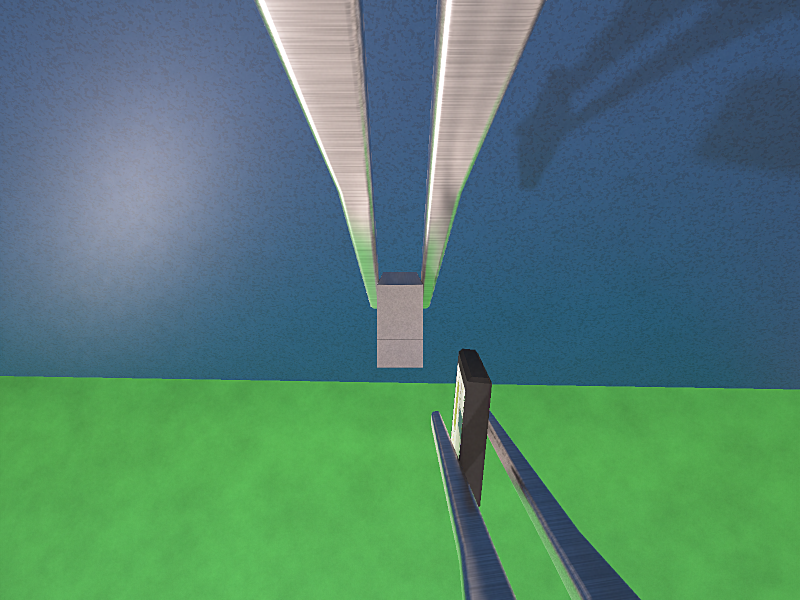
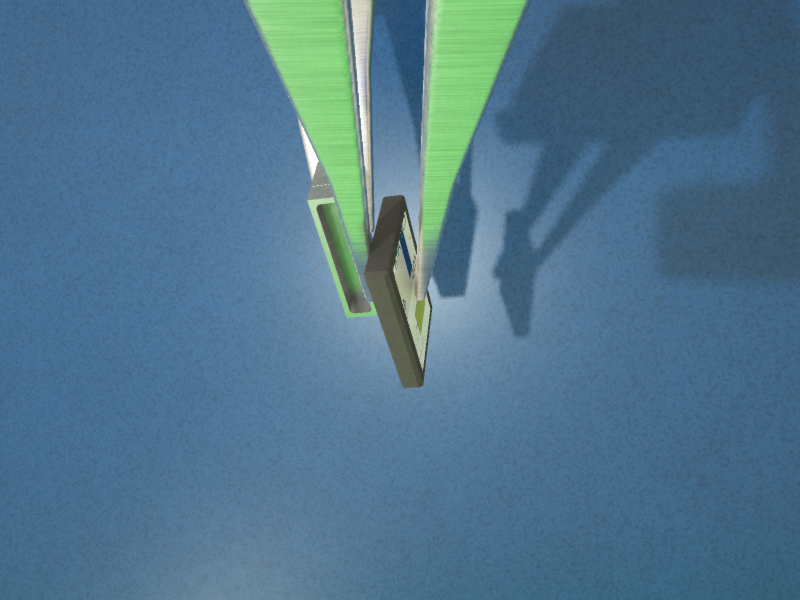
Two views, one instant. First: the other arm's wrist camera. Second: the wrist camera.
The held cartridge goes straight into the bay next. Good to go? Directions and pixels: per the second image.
Not yet. Tilt the held cartridge's tail end 5° right, pivoting on its leading end. Roll it 3° clockwise, as seen from its tail end. Shift the held cartridge 23 mm left and 10 mm to the far side. Then slide it straight in.
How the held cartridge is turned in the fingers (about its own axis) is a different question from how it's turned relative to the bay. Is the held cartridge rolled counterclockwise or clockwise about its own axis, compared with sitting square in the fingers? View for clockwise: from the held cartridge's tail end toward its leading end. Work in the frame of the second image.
counterclockwise
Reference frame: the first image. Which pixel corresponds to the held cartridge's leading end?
(473, 361)
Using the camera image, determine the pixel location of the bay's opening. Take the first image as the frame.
(399, 348)
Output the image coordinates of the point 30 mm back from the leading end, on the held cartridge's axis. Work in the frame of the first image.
(465, 449)
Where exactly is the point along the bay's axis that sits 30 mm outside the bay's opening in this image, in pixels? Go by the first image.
(399, 434)
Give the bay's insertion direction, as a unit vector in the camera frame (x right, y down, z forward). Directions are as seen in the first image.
[0.00, -0.99, -0.11]
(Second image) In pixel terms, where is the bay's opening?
(346, 262)
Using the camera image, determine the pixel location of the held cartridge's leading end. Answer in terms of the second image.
(409, 255)
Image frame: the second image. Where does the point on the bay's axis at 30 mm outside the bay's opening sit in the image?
(336, 322)
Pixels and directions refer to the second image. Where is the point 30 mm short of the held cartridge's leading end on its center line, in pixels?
(399, 315)
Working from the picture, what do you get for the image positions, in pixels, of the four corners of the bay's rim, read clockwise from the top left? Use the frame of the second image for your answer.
(314, 204), (340, 201), (372, 311), (350, 313)
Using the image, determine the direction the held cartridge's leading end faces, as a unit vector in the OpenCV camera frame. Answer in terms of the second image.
[0.12, -0.69, 0.71]
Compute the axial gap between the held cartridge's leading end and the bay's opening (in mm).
4 mm
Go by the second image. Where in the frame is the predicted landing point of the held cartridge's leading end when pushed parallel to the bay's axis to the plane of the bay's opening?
(410, 248)
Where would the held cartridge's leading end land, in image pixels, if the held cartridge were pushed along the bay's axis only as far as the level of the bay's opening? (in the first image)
(473, 350)
